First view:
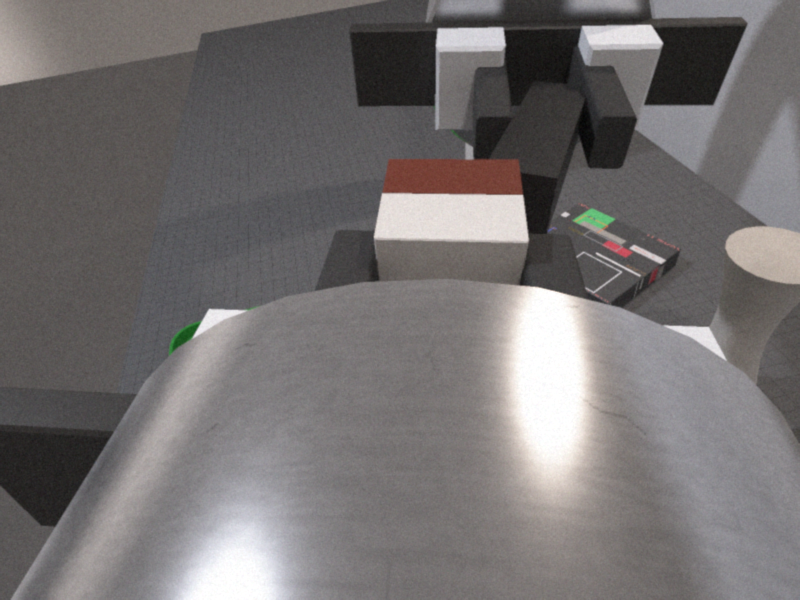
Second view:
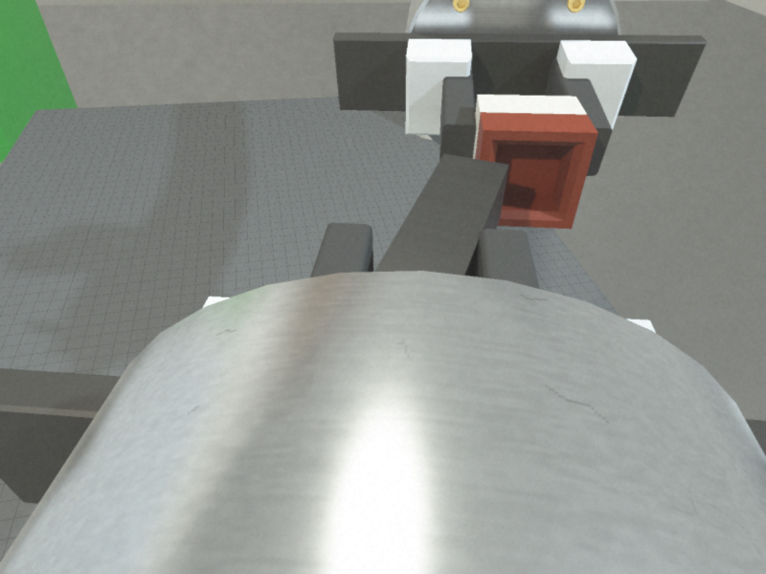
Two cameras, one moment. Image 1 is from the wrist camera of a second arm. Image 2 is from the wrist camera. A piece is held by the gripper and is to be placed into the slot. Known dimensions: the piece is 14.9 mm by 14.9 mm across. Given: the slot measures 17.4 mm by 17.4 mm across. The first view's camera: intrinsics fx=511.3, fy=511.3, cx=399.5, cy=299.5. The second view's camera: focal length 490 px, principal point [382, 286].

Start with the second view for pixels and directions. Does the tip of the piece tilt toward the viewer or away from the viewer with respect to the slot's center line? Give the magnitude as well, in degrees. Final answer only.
Toward, 0.6°
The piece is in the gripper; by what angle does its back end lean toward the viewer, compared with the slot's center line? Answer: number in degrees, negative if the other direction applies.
-0.6
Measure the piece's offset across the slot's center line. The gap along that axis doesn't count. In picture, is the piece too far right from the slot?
No
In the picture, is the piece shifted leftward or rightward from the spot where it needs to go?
It's shifted leftward.
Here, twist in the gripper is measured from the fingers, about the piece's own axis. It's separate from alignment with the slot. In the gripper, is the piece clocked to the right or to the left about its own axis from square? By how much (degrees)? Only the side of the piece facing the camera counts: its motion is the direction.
Left, 0.9°
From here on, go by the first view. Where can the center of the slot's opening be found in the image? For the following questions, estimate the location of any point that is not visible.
[451, 211]
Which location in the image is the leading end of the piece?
[515, 204]
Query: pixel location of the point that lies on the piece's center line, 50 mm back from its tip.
[553, 116]
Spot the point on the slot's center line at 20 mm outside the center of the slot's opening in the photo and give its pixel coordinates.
[452, 159]
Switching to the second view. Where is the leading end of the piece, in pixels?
[472, 187]
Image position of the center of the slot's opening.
[530, 182]
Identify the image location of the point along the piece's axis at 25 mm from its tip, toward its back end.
[441, 252]
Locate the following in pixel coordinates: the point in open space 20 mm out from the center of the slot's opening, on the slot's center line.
[543, 228]
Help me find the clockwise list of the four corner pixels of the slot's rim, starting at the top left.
[498, 146], [576, 149], [559, 215], [488, 212]
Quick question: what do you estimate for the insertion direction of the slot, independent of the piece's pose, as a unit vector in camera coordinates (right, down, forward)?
[0.09, -0.64, 0.77]
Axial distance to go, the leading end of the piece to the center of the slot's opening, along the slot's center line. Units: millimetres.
3 mm
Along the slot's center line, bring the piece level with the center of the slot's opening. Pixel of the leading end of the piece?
[472, 181]
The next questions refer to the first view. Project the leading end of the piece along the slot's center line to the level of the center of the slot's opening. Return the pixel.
[516, 212]
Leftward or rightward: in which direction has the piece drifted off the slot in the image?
Rightward
